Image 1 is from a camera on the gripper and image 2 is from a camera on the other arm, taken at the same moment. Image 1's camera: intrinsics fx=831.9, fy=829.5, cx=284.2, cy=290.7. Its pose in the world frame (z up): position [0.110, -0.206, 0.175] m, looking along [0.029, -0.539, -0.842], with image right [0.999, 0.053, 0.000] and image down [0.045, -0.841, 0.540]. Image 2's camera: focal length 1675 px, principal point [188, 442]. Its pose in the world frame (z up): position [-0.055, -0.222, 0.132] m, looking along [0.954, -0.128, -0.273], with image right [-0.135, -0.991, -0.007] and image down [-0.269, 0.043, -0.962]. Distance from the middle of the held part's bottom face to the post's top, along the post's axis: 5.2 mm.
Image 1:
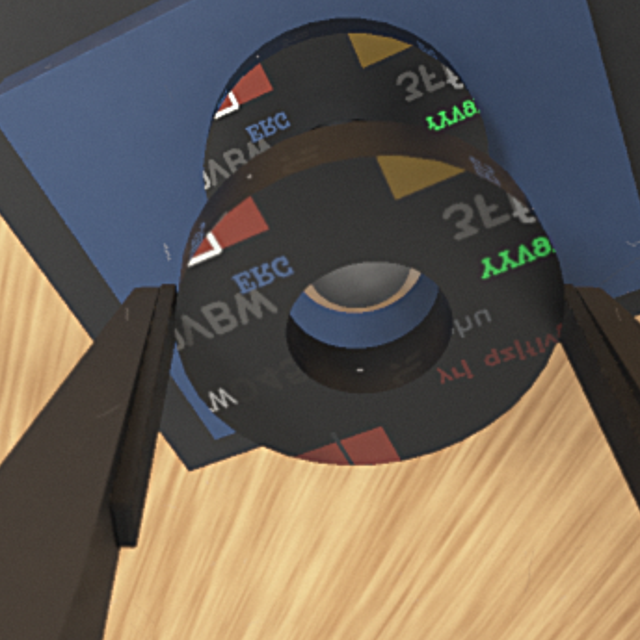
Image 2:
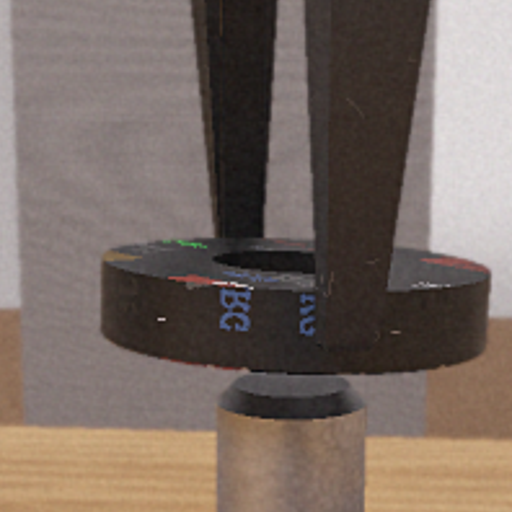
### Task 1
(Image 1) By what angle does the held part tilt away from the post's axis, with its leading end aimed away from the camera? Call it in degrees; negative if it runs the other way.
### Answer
-3

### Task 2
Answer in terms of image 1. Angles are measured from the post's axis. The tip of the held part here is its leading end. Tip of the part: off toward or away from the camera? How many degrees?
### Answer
Toward, 3°

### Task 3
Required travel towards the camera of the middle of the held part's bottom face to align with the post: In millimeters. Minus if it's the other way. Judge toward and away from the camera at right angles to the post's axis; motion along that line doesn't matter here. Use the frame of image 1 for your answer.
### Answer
0
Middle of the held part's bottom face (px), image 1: [361, 287]
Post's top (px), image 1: [358, 264]
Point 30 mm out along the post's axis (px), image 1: [383, 431]
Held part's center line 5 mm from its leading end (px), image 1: [366, 313]
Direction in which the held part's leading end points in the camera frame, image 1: [-0.03, -0.58, 0.82]
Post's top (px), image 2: [291, 383]
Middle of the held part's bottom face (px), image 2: [292, 337]
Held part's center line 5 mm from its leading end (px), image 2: [294, 292]
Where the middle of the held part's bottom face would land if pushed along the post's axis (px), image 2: [291, 383]
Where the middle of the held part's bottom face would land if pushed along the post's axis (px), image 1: [358, 265]

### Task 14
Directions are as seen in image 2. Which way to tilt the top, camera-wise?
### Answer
Toward the camera.
